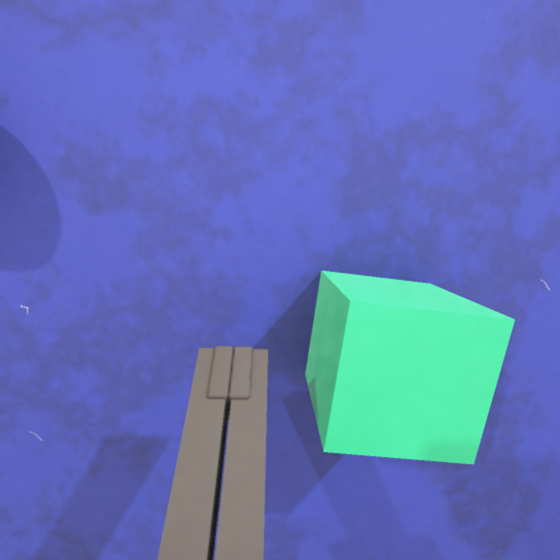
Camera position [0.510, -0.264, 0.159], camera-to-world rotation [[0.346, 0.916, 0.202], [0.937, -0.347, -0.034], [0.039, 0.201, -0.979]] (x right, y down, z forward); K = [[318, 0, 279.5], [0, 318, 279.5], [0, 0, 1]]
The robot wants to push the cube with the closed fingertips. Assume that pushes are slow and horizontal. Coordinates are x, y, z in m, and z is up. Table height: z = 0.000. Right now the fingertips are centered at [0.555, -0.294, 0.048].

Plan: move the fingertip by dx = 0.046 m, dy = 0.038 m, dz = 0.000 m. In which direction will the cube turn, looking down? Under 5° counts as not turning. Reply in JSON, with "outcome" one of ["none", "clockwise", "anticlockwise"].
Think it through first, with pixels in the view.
The push goes from [234, 359] to [368, 428].
In the view, it goes mostly right.
The center of mass is at [386, 353]. Projected to the push's height, it's at [404, 374].
The push's line passes below the center of mass.
Pushing right, below the center of mass, turns it counterclockwise.
Answer: {"outcome": "anticlockwise"}

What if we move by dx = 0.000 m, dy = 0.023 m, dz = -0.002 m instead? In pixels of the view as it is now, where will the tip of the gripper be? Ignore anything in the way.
[292, 336]

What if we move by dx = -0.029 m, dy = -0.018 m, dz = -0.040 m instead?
[184, 283]

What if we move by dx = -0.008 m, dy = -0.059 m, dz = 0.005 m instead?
[70, 403]

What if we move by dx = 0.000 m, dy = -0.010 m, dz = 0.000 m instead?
[210, 368]
